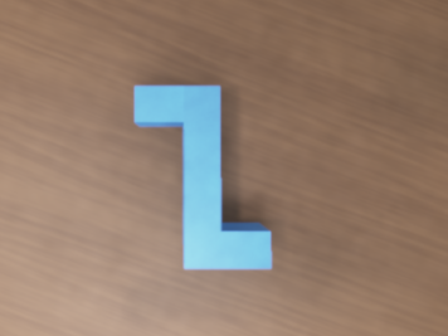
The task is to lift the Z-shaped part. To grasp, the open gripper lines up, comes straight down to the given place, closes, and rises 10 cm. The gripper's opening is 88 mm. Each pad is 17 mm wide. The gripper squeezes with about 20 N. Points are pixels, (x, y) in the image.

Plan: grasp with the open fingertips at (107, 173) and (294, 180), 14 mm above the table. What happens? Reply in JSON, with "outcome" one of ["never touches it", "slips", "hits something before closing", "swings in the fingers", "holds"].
{"outcome": "holds"}
